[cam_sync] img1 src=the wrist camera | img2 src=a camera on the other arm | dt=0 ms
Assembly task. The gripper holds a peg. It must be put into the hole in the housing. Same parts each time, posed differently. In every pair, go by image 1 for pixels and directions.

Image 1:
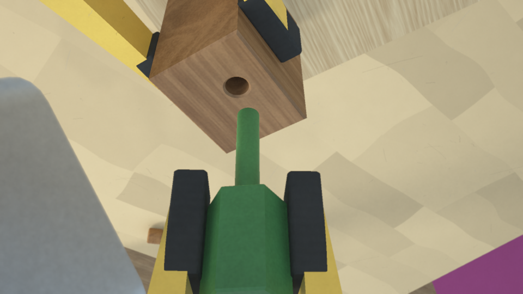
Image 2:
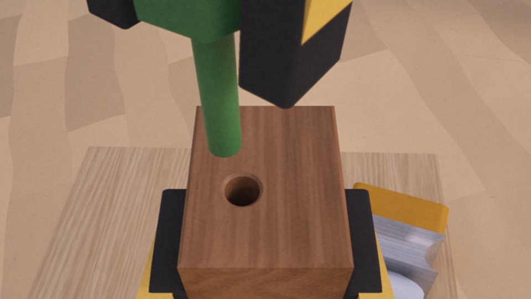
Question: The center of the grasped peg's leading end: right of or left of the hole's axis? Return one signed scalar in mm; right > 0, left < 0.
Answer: 3
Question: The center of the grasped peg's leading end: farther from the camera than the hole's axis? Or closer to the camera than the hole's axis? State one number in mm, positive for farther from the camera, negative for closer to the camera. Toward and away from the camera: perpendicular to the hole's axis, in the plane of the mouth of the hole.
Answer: 0
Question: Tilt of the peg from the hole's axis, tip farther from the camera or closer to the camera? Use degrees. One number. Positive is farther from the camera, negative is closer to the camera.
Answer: 0

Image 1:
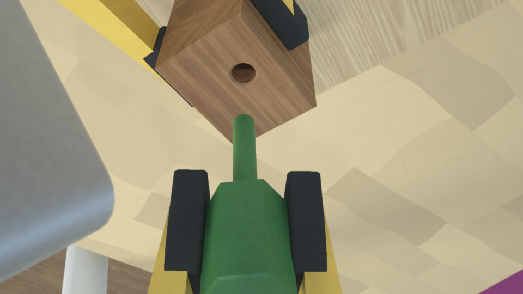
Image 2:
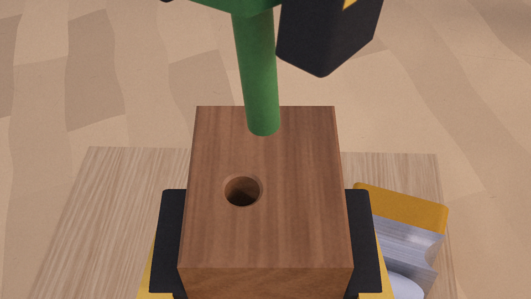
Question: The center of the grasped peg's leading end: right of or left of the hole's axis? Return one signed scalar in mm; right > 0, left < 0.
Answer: 1
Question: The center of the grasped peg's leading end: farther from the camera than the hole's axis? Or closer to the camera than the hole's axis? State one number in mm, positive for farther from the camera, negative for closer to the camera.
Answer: 8
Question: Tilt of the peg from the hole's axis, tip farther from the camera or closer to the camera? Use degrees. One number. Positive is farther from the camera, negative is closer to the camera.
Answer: 3

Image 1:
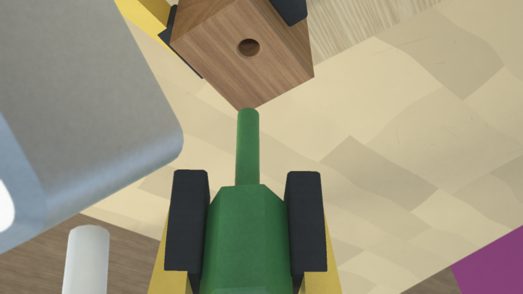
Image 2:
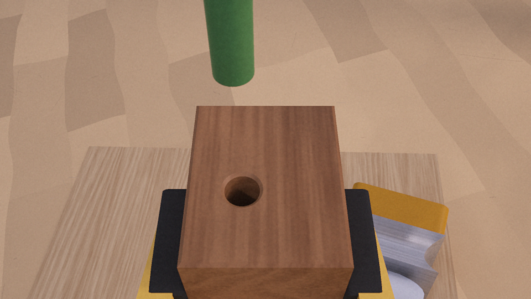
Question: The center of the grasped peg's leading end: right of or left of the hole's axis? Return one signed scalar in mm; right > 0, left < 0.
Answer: 0
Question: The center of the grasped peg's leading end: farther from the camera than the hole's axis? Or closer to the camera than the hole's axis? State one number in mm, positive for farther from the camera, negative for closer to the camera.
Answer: 0
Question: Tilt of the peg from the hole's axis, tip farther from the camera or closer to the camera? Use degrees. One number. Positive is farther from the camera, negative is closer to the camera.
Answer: 0

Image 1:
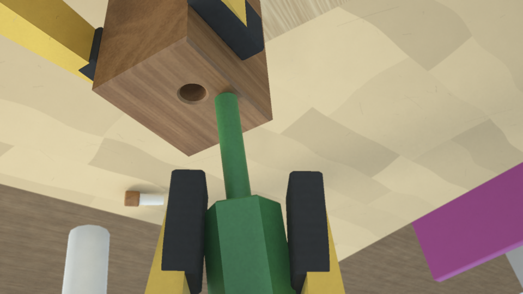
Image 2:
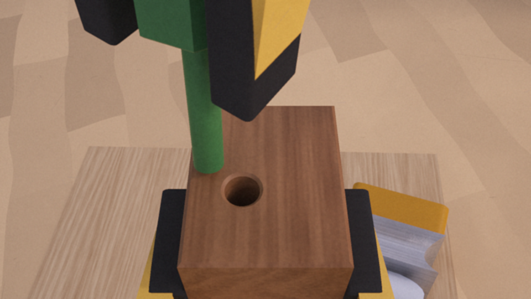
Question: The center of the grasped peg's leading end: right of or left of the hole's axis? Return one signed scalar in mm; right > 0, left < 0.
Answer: 8
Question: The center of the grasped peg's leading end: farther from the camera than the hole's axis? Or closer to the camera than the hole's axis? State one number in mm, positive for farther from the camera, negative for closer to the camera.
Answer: 0
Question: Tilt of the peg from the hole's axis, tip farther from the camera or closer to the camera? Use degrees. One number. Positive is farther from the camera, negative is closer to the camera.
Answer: -9
